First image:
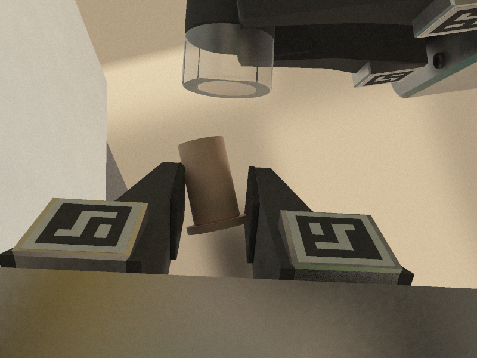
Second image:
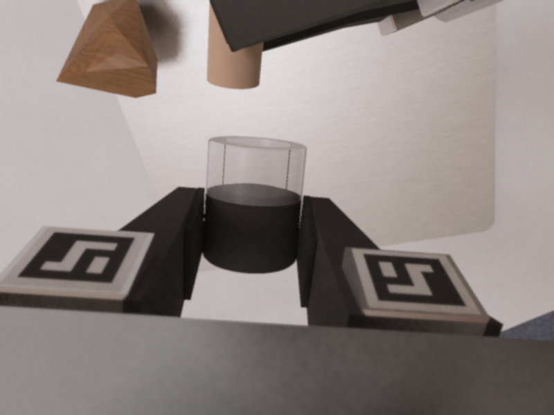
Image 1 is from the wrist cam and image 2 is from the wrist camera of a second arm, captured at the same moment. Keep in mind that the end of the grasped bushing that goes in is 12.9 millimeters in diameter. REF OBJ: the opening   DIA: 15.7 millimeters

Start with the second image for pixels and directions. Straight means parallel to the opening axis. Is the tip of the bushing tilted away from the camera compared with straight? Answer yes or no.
yes
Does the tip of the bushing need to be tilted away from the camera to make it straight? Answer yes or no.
no
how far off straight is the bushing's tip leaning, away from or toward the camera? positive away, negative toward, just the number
+15°
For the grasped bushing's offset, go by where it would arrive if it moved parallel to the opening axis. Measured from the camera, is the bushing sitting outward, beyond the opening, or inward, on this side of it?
Outward
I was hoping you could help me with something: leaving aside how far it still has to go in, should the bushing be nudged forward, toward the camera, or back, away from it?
forward
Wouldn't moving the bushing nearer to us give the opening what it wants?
Yes
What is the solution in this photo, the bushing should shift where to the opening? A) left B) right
B
